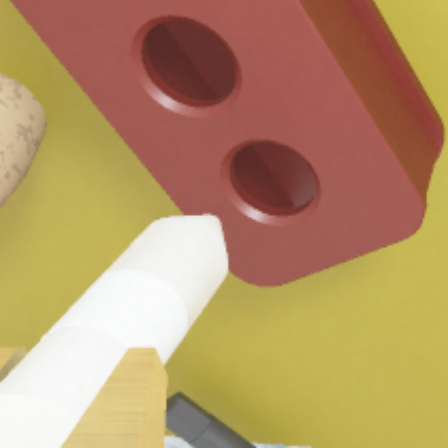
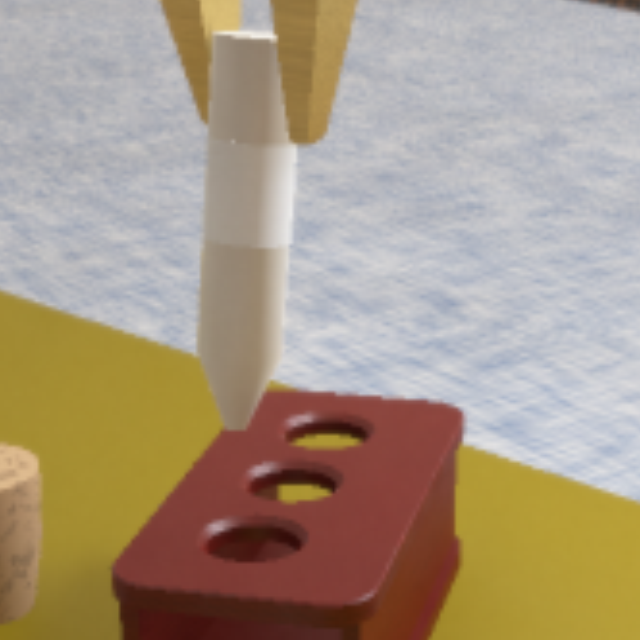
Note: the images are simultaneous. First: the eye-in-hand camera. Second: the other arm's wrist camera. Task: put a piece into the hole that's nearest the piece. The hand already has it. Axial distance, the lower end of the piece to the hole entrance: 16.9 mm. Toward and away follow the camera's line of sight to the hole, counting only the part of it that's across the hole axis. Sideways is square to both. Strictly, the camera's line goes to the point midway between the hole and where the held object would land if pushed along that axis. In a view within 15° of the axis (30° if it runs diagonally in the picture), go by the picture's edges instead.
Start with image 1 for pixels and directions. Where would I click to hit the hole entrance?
[270, 183]
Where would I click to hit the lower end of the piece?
[210, 223]
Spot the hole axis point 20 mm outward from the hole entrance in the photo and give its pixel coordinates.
[238, 246]
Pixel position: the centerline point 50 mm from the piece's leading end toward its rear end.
[69, 396]
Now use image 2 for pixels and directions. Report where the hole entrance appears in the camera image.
[253, 537]
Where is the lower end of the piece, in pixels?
[234, 427]
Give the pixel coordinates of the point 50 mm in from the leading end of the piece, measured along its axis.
[254, 100]
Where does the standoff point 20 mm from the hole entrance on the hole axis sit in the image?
[249, 420]
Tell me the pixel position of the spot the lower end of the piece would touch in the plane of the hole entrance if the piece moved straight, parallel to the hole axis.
[238, 525]
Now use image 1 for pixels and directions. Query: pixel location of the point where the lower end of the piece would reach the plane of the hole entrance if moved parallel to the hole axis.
[240, 172]
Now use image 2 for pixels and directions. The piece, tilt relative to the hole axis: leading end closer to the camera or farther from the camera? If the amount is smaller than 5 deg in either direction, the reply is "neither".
Closer
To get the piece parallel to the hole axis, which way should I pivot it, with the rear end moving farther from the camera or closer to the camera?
Closer
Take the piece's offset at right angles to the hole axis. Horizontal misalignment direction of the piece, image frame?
left
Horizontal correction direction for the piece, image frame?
right
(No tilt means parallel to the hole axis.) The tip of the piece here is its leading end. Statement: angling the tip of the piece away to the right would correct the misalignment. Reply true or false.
true
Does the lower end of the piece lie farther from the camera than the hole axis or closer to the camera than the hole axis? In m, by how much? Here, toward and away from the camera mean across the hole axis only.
Farther, 0.0050 m
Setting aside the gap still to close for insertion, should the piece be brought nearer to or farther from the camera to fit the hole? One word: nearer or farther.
nearer
